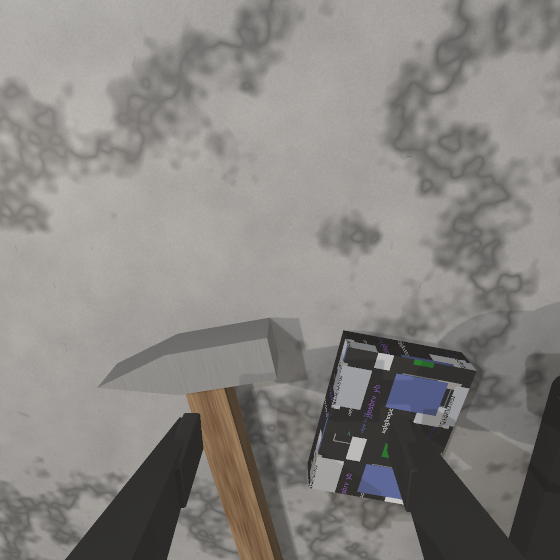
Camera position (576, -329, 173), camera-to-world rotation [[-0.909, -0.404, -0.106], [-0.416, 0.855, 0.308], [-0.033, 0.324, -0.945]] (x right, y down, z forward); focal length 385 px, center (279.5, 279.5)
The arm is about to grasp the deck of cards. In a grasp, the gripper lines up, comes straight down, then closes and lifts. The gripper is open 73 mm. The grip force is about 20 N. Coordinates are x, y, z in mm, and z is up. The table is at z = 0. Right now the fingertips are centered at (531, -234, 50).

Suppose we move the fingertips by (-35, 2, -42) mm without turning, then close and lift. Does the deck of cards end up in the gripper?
No.

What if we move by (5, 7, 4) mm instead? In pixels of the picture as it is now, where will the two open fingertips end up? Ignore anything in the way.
(182, 446) and (371, 448)
